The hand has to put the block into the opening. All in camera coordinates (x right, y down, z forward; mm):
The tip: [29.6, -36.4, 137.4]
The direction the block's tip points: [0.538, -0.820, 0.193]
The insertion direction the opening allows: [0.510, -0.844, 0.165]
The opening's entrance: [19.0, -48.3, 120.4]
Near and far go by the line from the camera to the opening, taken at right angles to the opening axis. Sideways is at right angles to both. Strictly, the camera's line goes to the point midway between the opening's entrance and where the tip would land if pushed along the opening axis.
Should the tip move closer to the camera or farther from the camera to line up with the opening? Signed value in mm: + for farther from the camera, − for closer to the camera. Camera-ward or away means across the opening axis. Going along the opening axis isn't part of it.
-17.4
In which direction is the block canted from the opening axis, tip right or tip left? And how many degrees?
right, 2 degrees
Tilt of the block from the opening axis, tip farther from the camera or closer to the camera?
farther
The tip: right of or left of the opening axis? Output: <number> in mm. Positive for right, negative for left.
15.4
